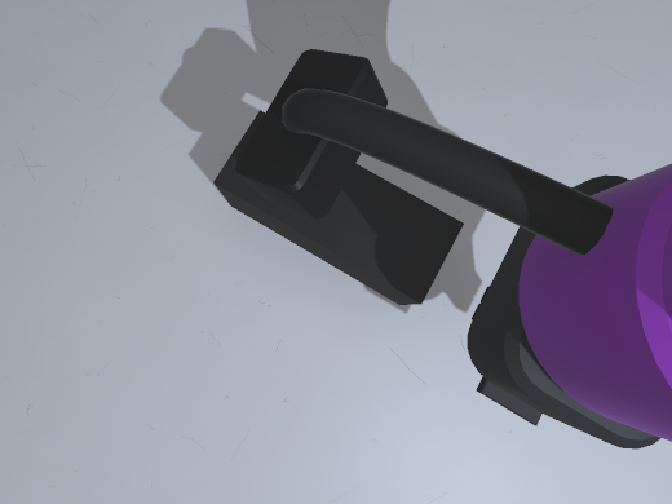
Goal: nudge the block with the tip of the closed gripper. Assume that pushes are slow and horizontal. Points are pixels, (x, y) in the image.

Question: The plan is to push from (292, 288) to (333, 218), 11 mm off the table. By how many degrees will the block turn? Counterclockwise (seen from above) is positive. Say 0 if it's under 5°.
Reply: 0
